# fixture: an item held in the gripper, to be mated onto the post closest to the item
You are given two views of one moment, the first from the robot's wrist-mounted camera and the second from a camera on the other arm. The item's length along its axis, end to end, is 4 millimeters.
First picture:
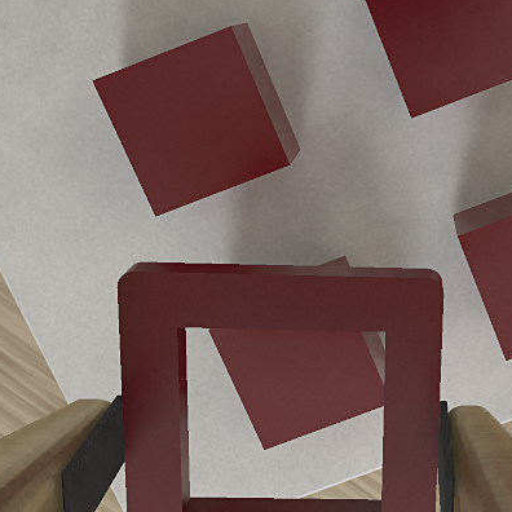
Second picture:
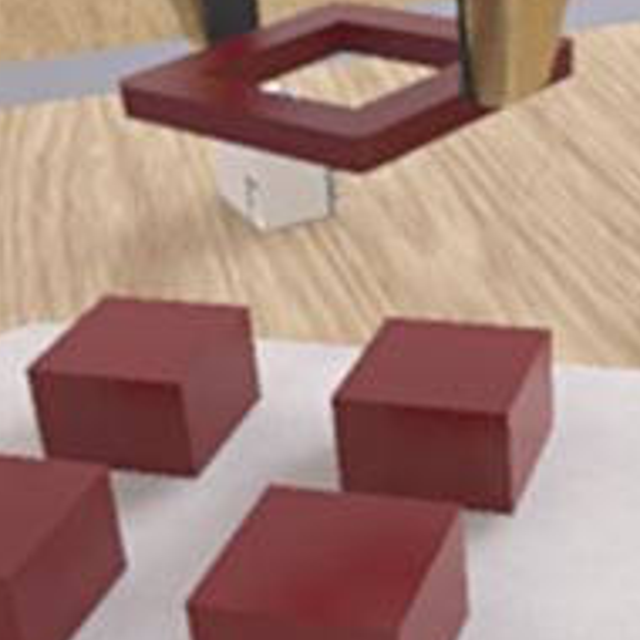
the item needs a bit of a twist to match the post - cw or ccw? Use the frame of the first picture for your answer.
ccw
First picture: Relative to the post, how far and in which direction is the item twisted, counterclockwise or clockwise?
It's twisted 23° clockwise.
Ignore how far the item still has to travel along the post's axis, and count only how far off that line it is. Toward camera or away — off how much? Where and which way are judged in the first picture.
10.8 mm toward the camera.
